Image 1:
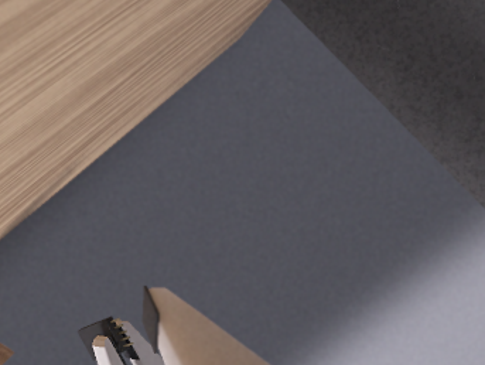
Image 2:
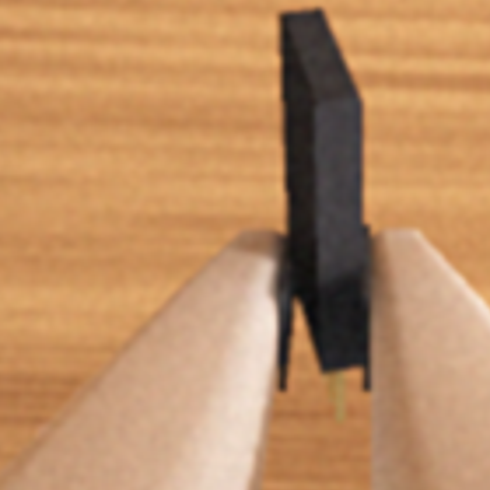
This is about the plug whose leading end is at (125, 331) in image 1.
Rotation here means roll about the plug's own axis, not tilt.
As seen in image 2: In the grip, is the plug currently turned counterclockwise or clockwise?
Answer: counterclockwise

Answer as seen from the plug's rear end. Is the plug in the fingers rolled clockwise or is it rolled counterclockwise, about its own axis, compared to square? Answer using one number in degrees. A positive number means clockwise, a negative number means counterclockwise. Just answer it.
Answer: -13

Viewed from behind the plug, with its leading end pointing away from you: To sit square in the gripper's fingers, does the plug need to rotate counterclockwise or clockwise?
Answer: clockwise
